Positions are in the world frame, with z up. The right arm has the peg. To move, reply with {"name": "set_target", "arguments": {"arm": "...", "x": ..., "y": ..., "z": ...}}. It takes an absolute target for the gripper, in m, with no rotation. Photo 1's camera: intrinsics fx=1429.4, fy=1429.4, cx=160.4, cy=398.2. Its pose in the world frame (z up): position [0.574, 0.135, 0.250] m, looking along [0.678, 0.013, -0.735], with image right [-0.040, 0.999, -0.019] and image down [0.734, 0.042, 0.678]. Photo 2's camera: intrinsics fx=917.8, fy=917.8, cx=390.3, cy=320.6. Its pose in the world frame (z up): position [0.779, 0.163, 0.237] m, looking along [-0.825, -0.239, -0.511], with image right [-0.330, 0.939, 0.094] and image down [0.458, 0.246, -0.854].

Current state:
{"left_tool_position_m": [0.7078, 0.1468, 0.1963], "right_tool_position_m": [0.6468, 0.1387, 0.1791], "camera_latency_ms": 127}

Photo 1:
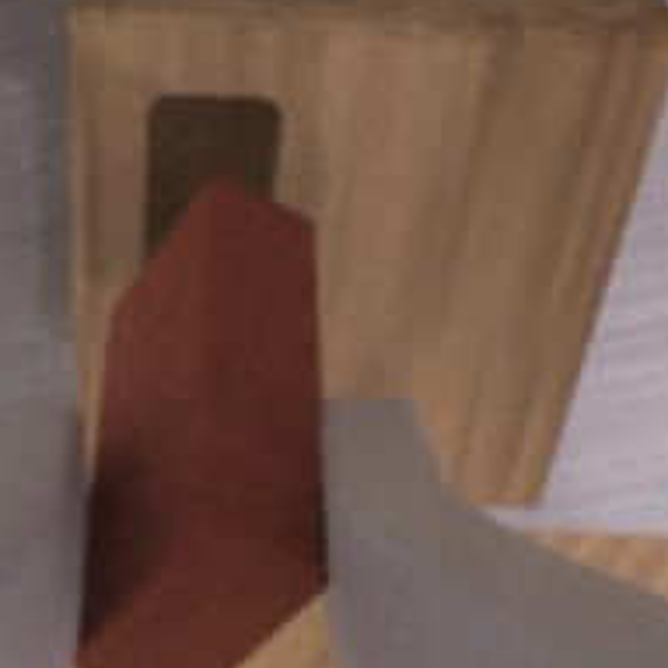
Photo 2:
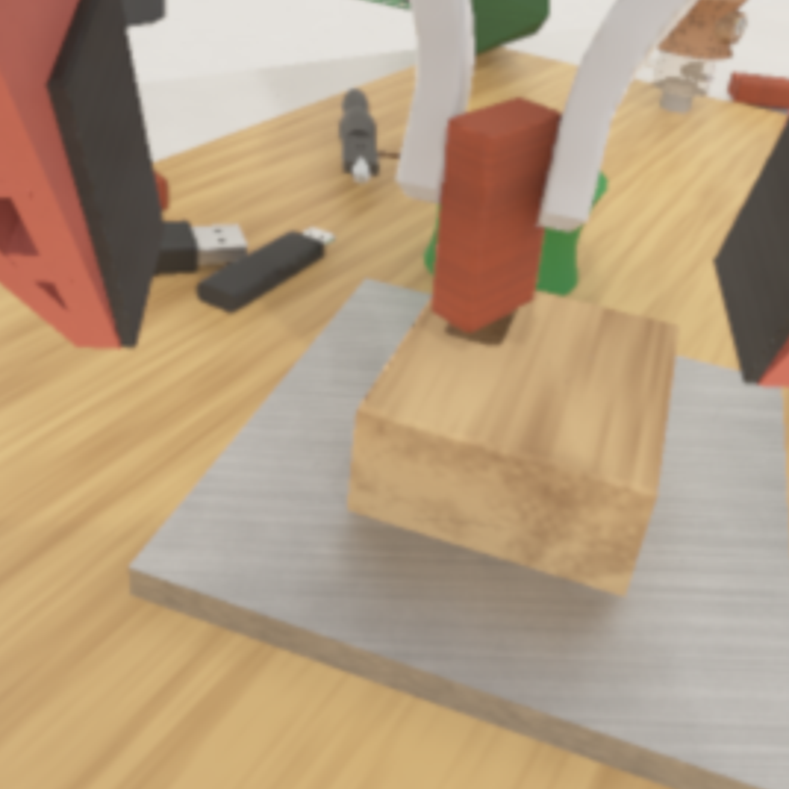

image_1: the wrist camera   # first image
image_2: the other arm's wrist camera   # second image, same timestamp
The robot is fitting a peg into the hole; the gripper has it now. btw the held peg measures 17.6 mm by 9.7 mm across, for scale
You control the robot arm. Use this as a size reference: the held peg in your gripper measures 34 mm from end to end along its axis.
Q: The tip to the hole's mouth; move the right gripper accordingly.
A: {"name": "set_target", "arguments": {"arm": "right", "x": 0.6427, "y": 0.1385, "z": 0.1746}}
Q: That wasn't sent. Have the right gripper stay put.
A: {"name": "set_target", "arguments": {"arm": "right", "x": 0.6468, "y": 0.1387, "z": 0.1791}}
